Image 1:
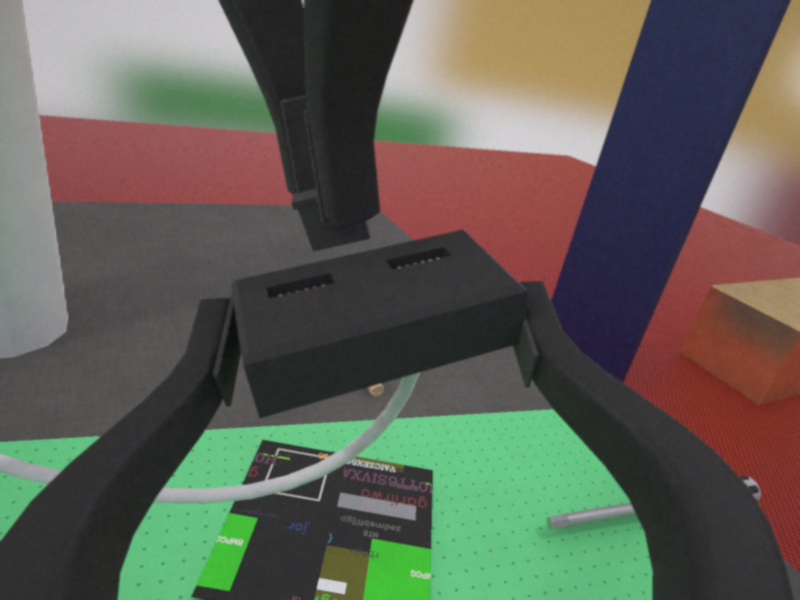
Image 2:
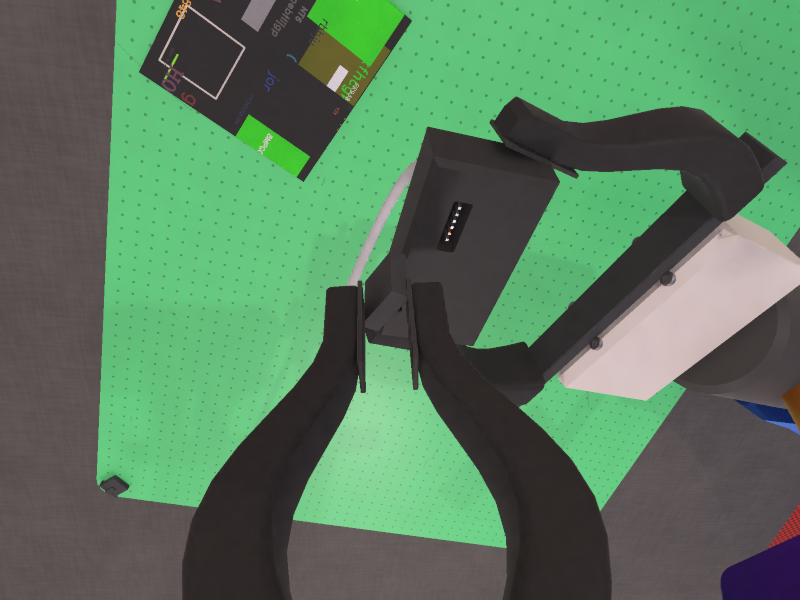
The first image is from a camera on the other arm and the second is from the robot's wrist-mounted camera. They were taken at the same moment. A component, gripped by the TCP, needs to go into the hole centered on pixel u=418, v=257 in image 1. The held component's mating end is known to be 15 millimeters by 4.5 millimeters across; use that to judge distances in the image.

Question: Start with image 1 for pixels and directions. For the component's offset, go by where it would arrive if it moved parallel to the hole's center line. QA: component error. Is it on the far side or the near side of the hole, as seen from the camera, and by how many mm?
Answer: Far side, 9.9 mm
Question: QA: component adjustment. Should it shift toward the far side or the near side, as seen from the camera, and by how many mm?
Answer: Near side, 9.9 mm
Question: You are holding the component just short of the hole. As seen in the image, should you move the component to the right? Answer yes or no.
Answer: Yes
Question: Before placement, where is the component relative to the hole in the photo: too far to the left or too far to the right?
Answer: It's too far to the left.
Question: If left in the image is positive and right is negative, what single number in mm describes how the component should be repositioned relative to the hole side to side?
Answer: -18.5 mm
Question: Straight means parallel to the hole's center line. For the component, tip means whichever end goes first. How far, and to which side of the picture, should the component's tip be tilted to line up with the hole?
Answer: 8° to the left
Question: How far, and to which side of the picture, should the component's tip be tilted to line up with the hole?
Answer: 8° to the left
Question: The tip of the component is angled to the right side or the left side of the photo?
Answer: It is angled to the right side.
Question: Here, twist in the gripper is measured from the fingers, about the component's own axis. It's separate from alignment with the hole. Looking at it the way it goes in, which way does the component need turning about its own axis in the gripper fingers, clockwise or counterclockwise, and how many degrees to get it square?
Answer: 30° counterclockwise
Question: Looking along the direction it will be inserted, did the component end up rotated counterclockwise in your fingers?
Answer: No
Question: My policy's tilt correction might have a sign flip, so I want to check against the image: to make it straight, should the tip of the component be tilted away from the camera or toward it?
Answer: The tip should be tilted toward the camera.
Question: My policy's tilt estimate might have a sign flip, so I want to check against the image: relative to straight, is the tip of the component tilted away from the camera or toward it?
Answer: The tip is tilted away from the camera.
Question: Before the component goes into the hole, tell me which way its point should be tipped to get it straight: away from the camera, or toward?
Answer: Toward
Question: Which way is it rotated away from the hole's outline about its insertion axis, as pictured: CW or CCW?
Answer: CW
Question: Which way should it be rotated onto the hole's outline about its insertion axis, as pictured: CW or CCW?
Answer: CCW
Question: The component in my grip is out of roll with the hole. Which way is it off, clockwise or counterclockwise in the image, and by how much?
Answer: Clockwise, by 15°.
